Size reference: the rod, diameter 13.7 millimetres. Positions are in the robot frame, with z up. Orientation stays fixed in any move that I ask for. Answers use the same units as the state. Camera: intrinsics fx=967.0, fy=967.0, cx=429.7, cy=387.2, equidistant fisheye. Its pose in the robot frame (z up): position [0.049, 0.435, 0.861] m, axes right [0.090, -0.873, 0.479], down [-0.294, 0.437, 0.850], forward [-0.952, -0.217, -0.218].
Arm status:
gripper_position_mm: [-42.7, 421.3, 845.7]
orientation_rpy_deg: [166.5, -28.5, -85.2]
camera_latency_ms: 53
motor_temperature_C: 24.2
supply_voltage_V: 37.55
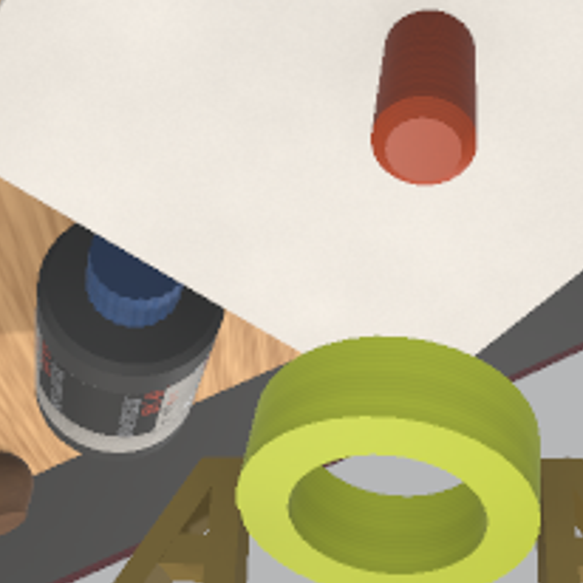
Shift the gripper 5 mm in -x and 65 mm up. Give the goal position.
[-47.7, 421.3, 910.7]

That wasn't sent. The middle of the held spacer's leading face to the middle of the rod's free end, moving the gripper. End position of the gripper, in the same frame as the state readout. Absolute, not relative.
[-56.1, 398.4, 811.7]

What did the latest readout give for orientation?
[166.5, -28.5, -85.2]
